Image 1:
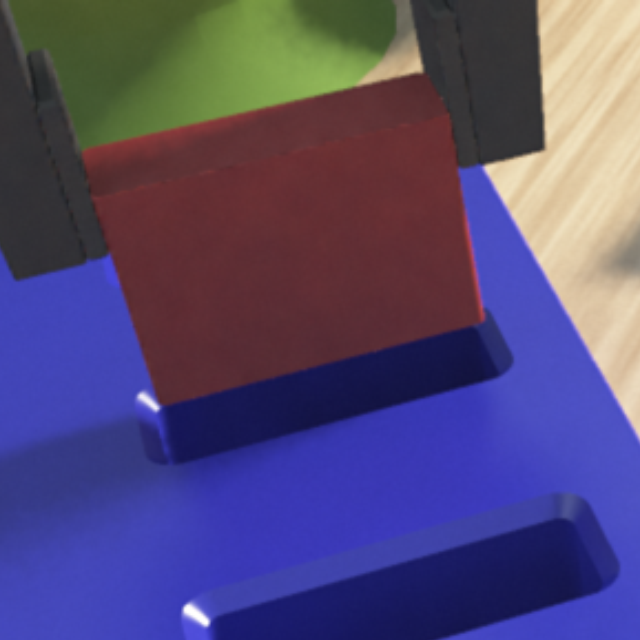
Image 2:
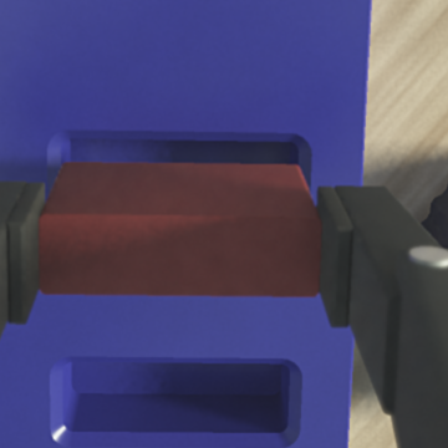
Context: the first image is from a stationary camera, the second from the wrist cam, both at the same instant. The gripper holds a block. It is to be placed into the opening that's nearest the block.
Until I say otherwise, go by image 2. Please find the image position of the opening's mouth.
(179, 181)

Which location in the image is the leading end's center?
(180, 197)

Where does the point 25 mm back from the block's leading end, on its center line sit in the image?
(180, 251)

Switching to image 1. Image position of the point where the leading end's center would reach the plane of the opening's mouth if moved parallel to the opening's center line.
(327, 383)

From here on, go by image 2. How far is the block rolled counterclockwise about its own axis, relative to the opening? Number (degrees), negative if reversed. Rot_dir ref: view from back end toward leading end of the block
0

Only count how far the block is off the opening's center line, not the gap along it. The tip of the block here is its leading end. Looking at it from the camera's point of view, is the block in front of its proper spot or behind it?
behind

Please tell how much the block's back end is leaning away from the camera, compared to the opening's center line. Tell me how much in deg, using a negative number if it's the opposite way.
0

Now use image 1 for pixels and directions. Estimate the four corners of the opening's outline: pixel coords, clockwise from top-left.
(149, 394), (472, 309), (500, 367), (164, 458)

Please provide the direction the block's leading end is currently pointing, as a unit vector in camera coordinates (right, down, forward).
[0.08, 0.76, 0.65]

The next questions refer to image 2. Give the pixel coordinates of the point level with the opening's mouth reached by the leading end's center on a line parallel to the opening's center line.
(180, 185)

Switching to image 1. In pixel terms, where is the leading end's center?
(315, 338)

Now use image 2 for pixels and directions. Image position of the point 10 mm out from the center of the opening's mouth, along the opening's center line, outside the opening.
(179, 199)

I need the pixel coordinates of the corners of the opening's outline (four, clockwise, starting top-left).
(59, 141), (300, 144), (297, 221), (59, 218)

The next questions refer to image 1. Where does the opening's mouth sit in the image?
(324, 380)

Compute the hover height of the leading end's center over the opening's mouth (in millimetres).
6.6 mm
